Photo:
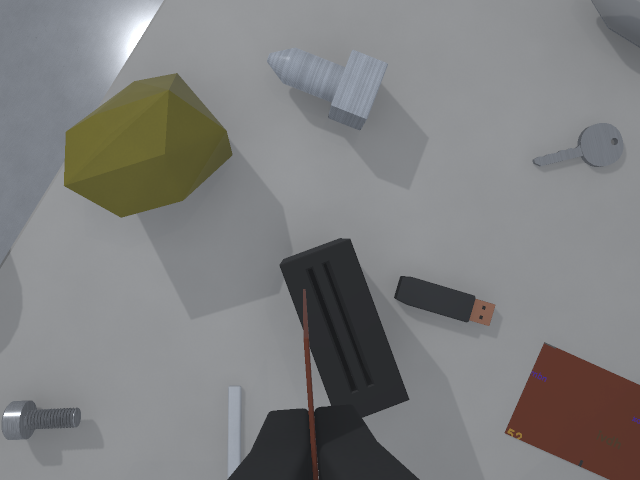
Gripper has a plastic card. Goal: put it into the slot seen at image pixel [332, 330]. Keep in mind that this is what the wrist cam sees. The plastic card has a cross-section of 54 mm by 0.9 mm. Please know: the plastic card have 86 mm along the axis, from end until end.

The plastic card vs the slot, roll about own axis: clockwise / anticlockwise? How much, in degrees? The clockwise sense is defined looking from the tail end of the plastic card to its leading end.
clockwise, 16°

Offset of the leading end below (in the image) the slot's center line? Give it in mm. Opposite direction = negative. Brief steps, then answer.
Leading end at (309, 370), slot at (332, 330)
Gap along the axis ≈ 52.6 mm
Pushed straight in, it lands at (307, 340)
Its miss has a component of 9.9 px toward the bottom of the picture
Scale that way ≈ 2.35 px/mm
Offset = 9.9 / 2.35 = 4.2 mm
Answer: 4.2
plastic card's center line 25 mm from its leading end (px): (311, 392)
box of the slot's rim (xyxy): [307, 268, 356, 391]
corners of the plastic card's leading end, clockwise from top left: (303, 293), (305, 292), (316, 448), (313, 448)
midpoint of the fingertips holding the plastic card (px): (312, 430)
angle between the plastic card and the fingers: 0°
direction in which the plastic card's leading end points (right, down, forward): [-0.03, 0.00, 1.00]
